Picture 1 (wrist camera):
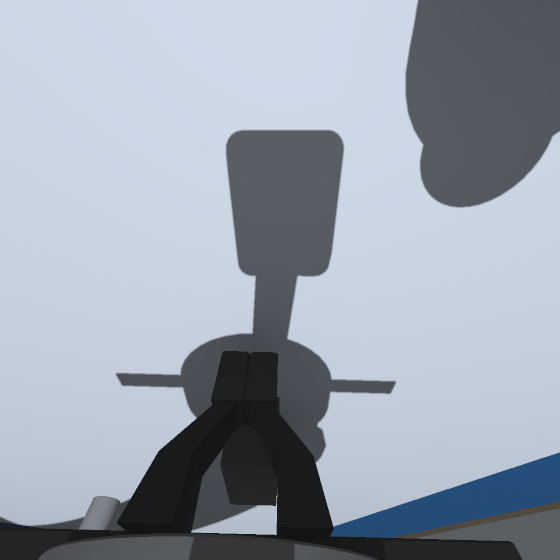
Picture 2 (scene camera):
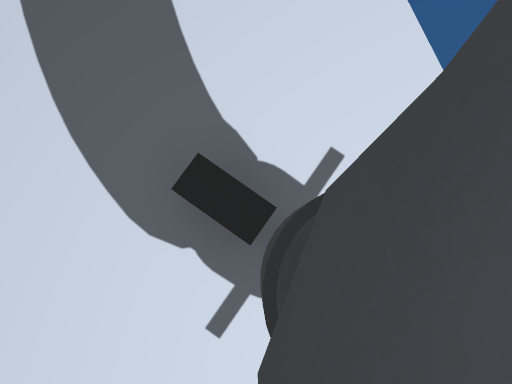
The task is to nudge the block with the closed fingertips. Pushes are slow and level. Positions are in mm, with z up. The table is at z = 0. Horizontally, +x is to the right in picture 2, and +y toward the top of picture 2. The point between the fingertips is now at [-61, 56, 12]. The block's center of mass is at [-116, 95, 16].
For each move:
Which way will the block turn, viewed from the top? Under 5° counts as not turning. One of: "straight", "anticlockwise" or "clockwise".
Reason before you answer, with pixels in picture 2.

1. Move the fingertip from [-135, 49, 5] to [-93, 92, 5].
Center of mass: [226, 201]
Path: [195, 279] to [264, 208]
Looking along the push, its line passes 19 mm right of the center of mass.
Pushing on the right turns it counterclockwise.
Answer: anticlockwise
